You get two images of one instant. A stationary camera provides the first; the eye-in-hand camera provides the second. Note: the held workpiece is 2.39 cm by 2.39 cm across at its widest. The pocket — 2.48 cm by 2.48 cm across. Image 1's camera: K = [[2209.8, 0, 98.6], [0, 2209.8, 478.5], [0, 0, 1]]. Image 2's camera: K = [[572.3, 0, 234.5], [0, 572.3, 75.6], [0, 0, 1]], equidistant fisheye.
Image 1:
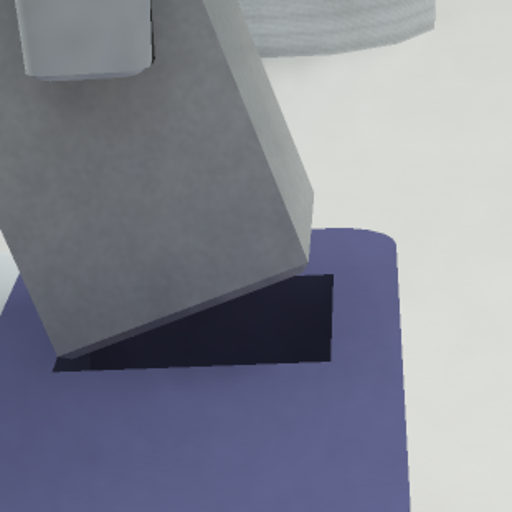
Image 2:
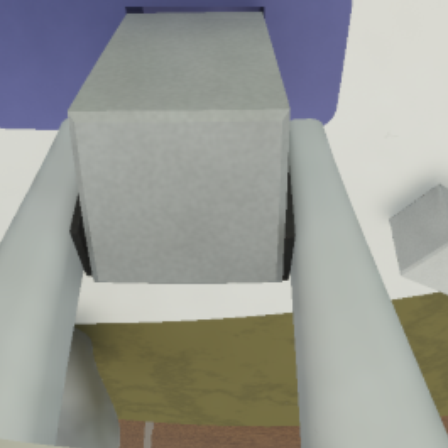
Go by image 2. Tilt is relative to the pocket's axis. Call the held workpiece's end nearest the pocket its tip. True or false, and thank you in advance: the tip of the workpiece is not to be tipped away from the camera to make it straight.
True
